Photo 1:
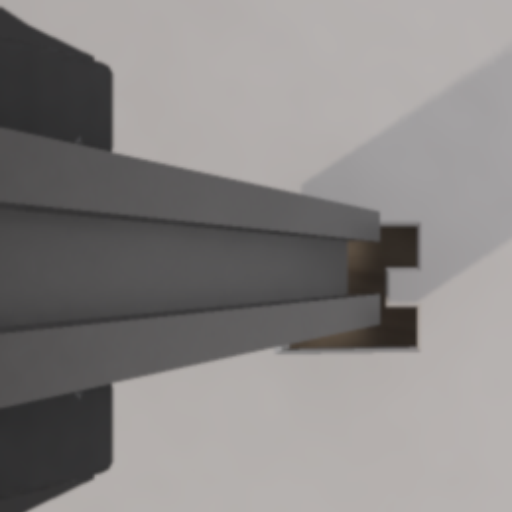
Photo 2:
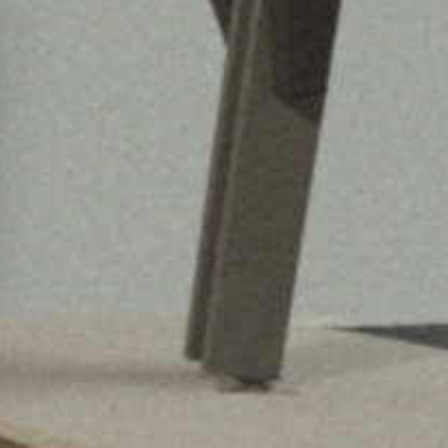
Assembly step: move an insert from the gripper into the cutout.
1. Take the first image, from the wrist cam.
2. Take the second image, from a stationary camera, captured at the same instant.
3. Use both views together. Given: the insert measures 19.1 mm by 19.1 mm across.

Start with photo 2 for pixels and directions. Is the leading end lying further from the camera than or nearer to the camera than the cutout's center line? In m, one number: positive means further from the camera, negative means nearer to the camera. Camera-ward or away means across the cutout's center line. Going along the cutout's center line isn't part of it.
0.0017
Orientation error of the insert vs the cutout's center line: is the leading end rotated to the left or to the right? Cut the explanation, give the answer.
Left
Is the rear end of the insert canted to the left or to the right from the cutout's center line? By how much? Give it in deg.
Right, 2°
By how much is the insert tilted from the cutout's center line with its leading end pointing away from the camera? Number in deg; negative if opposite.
-1
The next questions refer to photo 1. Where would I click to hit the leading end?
(317, 267)
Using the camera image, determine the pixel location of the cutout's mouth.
(348, 287)
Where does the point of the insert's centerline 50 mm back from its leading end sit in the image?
(142, 267)
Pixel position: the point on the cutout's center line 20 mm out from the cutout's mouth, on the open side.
(296, 290)
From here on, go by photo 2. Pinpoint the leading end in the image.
(230, 367)
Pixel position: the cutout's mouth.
(247, 382)
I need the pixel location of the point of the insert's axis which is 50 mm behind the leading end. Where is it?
(261, 162)
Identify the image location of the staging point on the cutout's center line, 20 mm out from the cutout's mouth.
(257, 302)
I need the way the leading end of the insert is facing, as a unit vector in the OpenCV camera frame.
[-0.15, 0.96, 0.26]
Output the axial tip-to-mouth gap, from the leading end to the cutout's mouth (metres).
0.0029 m
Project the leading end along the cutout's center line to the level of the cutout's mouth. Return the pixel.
(228, 379)
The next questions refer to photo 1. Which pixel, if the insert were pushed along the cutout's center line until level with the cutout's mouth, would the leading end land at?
(324, 267)
